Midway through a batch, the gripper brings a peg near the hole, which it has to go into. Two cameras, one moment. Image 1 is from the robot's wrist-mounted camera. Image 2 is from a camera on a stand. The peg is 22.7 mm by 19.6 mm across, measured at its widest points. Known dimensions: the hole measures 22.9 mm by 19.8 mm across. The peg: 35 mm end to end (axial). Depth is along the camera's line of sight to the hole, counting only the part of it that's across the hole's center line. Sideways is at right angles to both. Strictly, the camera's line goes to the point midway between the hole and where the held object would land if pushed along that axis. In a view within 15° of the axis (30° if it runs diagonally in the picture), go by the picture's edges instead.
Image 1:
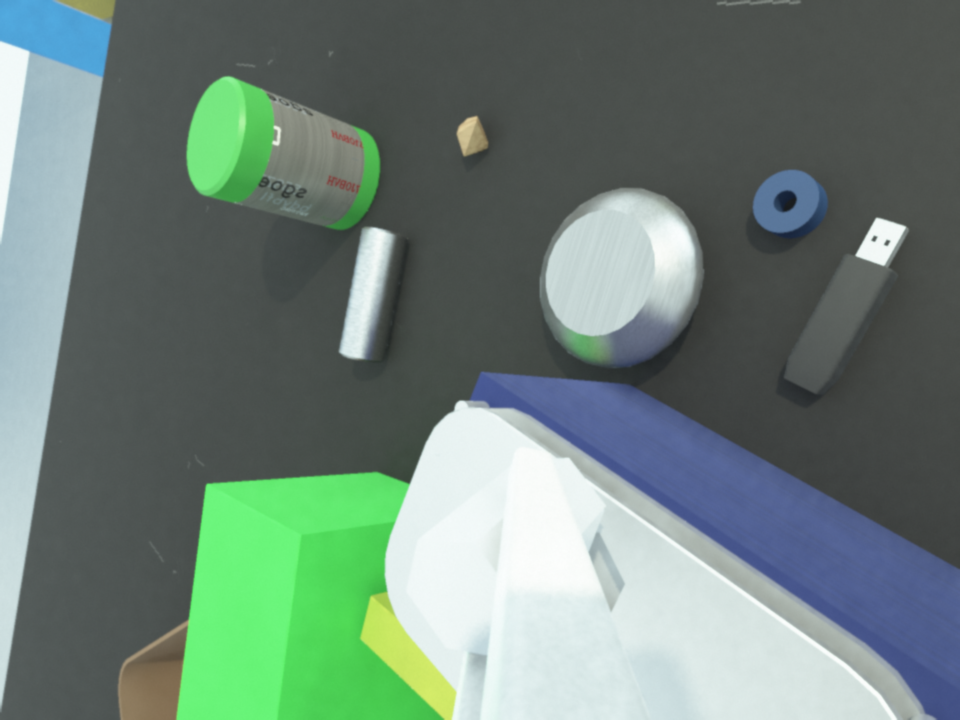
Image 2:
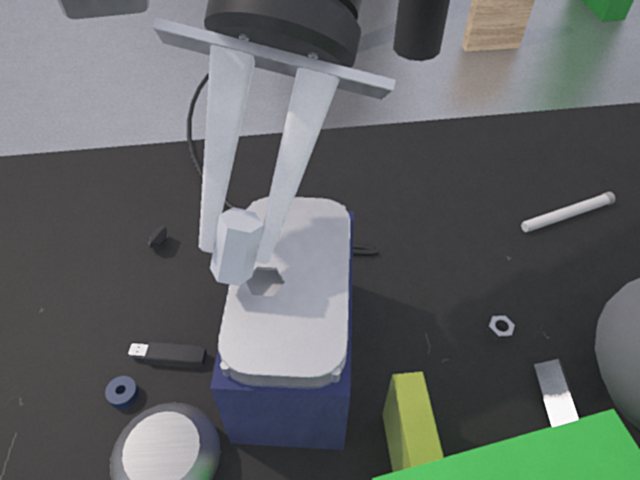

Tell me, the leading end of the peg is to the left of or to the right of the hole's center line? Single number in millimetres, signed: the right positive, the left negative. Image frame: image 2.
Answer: -17.4
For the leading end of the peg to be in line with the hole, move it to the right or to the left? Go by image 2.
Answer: Right
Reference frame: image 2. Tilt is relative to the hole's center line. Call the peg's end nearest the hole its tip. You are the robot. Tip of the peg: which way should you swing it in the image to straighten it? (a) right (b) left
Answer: a
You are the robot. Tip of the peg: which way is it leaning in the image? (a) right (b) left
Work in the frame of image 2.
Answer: b
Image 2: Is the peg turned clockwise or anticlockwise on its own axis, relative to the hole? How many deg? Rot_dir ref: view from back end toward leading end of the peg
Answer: 0.0 deg
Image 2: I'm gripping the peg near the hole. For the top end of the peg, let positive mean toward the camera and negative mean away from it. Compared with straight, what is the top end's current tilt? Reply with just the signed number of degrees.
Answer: -12.5
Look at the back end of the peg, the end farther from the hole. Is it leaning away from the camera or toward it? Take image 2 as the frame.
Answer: Away
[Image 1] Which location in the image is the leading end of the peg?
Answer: (553, 504)
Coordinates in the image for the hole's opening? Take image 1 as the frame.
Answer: (578, 576)
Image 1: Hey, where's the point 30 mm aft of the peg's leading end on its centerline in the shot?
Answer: (475, 582)
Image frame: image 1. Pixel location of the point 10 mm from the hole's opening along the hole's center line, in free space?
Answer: (551, 584)
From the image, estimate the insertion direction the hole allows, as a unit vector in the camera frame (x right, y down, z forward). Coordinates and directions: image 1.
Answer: [0.68, 0.08, 0.73]
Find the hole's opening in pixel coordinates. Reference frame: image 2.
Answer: (264, 281)
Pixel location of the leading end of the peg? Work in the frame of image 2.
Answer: (231, 272)
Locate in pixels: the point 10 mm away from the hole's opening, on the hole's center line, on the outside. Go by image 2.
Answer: (263, 270)
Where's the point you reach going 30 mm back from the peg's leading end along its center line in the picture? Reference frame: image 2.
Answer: (240, 227)
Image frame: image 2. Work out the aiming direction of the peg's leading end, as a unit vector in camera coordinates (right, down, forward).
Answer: [-0.25, 0.80, 0.54]
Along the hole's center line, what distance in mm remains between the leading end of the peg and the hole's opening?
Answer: 13.7 mm
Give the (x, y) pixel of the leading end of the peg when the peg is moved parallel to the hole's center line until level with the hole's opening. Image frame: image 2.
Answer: (234, 287)
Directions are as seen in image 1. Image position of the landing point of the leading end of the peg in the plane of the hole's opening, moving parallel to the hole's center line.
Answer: (590, 498)
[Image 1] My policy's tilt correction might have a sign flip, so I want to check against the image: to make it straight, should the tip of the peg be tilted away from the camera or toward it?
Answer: The tip should be tilted toward the camera.
